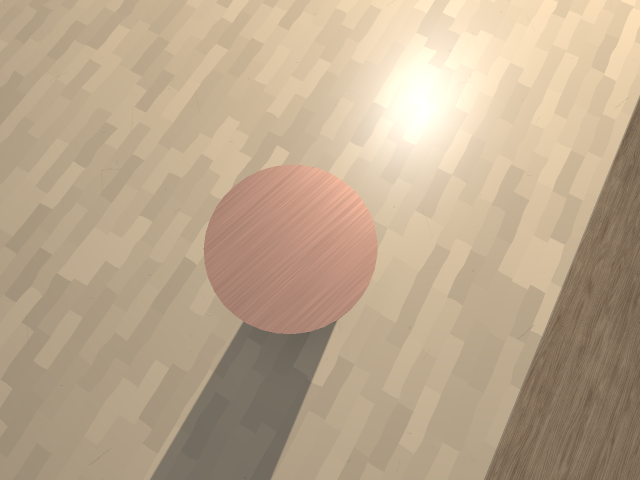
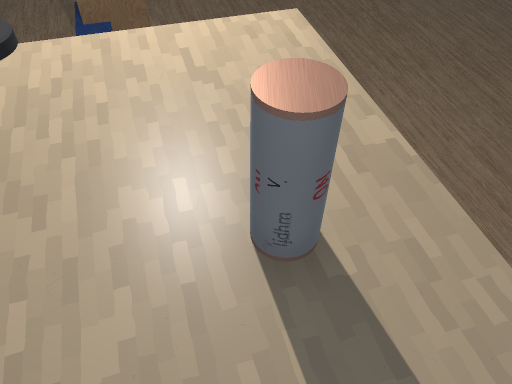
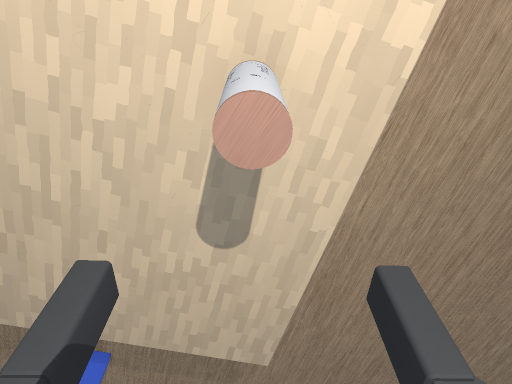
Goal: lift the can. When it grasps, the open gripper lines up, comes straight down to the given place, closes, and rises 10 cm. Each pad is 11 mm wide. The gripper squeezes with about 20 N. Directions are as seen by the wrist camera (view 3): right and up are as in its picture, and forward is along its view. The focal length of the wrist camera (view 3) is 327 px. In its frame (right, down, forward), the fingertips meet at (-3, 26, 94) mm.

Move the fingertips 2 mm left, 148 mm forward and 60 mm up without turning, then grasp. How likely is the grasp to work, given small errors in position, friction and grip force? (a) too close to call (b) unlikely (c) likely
a

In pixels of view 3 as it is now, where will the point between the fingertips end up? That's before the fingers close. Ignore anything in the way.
(248, 145)
